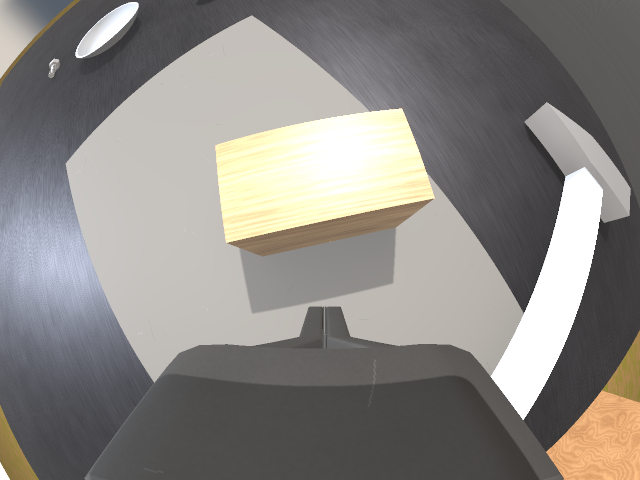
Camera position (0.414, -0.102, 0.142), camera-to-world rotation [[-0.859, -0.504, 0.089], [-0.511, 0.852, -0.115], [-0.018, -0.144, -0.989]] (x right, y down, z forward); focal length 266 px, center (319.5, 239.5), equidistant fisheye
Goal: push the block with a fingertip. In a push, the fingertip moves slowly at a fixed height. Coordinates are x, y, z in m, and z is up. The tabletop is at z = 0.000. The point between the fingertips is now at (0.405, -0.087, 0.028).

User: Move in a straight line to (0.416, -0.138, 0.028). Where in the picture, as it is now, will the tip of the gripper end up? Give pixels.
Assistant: (362, 204)

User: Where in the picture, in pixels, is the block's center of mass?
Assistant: (321, 191)

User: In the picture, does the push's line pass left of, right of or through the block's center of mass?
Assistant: Right of it

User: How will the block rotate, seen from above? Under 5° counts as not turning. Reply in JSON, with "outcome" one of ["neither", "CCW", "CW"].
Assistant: {"outcome": "CCW"}

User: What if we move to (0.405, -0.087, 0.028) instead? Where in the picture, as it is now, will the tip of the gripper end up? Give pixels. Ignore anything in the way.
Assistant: (324, 320)

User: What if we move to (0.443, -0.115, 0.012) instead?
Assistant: (288, 225)

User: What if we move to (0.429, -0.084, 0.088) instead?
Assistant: (219, 312)
